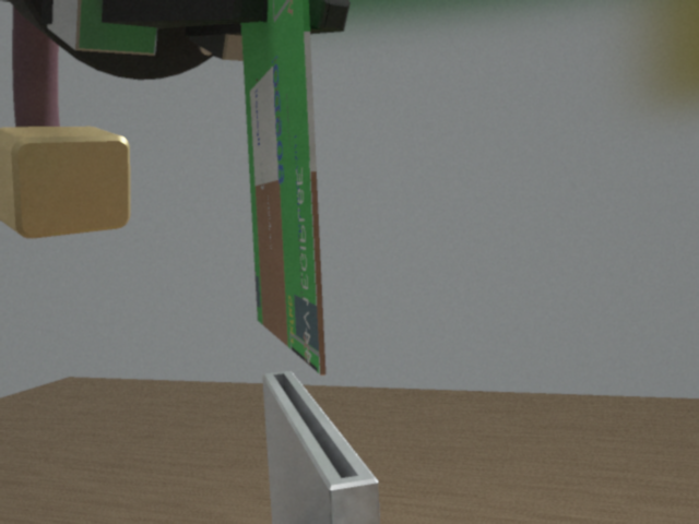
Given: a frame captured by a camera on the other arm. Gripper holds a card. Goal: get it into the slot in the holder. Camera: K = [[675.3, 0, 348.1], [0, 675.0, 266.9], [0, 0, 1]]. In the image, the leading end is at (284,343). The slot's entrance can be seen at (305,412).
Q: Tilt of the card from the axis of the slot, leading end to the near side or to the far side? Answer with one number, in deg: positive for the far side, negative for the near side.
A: 0.1
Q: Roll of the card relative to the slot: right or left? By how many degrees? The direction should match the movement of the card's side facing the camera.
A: Right, 2.6 deg
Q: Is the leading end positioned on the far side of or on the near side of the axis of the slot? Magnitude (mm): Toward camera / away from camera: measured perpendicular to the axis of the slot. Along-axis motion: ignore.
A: Far side, 18.2 mm
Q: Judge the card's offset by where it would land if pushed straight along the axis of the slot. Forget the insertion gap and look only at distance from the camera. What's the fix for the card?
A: Move it toward the camera.
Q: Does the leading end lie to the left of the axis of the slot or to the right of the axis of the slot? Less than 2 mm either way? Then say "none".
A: Left
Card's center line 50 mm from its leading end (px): (270,66)
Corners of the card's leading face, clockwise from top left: (258,322), (262,322), (323,373), (317,374)
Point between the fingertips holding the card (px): (296,11)
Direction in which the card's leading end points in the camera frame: [0.04, 1.00, 0.09]
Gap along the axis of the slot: 7.9 mm
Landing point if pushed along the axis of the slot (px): (287,384)
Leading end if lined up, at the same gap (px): (302,364)
